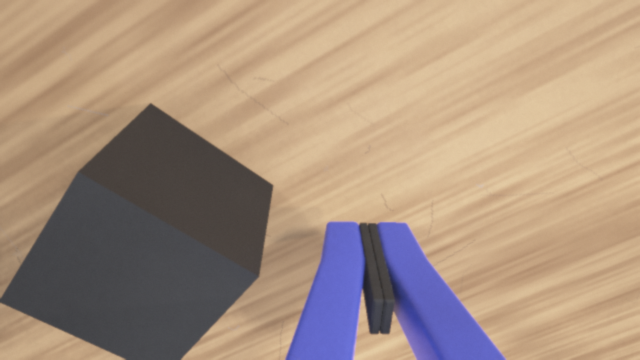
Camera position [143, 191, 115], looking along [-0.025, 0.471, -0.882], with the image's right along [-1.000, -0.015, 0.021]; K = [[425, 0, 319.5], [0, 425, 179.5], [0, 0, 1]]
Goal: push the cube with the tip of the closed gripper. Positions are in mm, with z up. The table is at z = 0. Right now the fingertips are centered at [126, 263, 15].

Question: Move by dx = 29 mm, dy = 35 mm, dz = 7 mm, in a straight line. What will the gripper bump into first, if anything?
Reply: Nothing

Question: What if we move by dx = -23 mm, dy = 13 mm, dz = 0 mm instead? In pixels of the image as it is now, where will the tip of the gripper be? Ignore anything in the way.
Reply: [438, 273]
